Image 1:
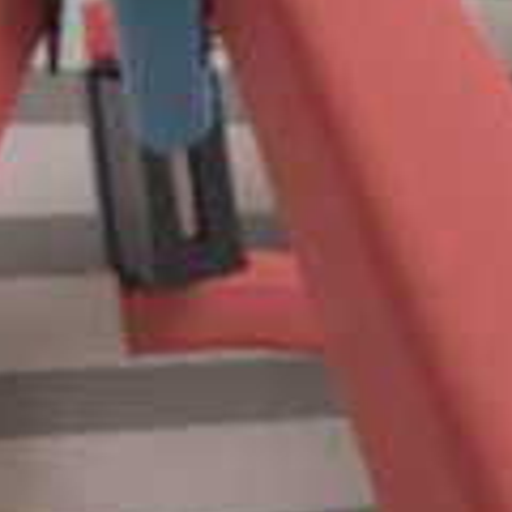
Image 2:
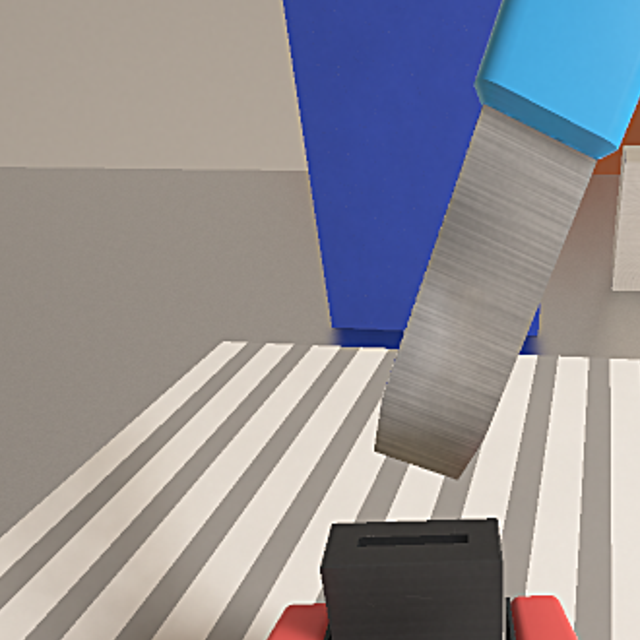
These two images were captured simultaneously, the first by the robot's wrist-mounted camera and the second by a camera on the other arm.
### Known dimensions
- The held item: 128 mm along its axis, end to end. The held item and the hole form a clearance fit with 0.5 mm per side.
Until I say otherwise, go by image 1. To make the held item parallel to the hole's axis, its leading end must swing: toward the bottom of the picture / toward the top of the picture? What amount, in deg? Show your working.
Leading end at [177, 184]
50 mm back along its center line: [158, 61]
If it were straight, that would be at [275, 231]
The difference has a component of 169.3 px toward the top of the picture
At about 9.56 px/mm, that's 169.3 / 9.56 = 17.7 mm
Its back end leans asin(17.7 / 50) = 21° that way, so its leading end points toward the bottom of the picture
Answer: 21 degrees up

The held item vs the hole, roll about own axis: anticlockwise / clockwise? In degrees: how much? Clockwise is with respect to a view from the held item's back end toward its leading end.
3 degrees anticlockwise

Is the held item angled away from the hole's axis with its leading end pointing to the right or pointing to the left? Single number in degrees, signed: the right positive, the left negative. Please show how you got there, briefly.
Leading end at [177, 184]
50 mm back along its center line: [158, 61]
If it were straight, that would be at [275, 231]
The difference has a component of 107.3 px to the left
At about 8.64 px/mm, that's 107.3 / 8.64 = 12.4 mm
Its back end leans asin(12.4 / 50) = 14° that way, so its leading end points to the right
Answer: 14
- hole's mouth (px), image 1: [189, 178]
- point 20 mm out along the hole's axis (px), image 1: [222, 193]
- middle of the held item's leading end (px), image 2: [416, 465]
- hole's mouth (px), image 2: [413, 540]
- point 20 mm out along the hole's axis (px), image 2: [404, 427]
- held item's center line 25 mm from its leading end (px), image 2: [473, 313]
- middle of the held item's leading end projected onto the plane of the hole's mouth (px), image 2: [420, 526]
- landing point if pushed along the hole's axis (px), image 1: [160, 176]

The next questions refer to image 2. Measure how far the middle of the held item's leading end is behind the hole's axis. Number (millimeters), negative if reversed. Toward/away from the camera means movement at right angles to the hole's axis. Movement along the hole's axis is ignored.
4.2

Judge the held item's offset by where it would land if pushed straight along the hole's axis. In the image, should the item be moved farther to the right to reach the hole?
No
